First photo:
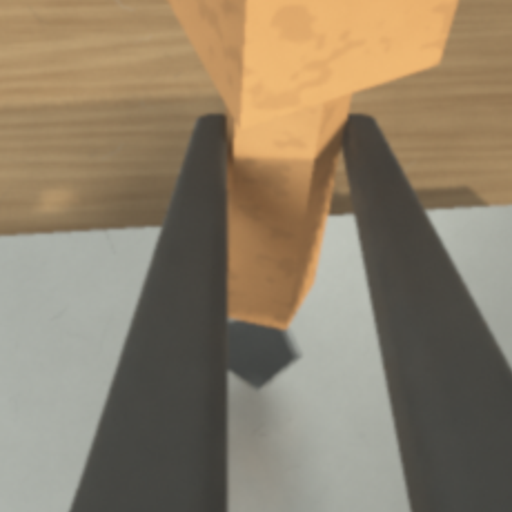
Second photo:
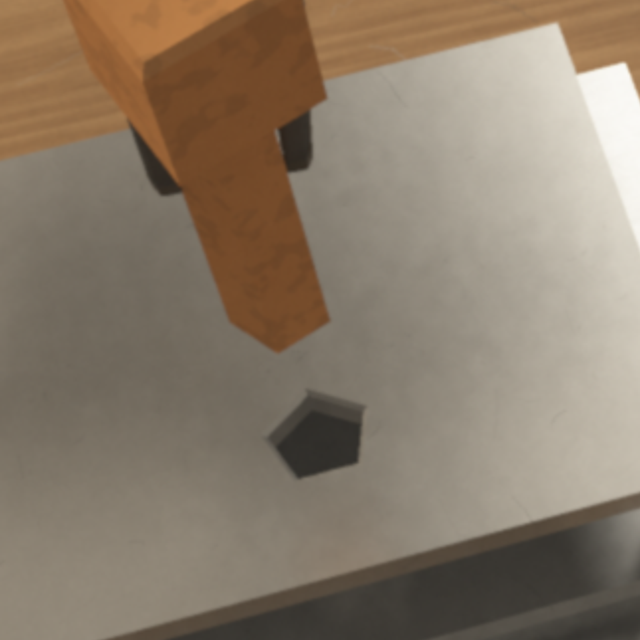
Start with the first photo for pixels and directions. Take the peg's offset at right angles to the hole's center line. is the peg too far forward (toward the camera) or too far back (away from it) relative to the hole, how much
too far forward, 2 mm
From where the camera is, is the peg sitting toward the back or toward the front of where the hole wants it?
front
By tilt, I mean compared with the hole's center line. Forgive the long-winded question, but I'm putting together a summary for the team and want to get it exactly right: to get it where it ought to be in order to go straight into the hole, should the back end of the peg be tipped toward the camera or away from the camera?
Toward
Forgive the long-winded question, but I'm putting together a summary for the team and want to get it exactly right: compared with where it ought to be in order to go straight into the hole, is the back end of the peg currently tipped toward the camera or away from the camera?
Away
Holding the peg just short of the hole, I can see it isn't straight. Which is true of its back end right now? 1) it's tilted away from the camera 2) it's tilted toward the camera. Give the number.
1
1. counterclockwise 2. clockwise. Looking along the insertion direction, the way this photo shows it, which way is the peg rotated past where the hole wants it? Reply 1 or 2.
1
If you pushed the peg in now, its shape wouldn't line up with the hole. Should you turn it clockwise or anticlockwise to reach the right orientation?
Turn it clockwise.
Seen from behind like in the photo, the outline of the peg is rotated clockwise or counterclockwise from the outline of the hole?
counterclockwise
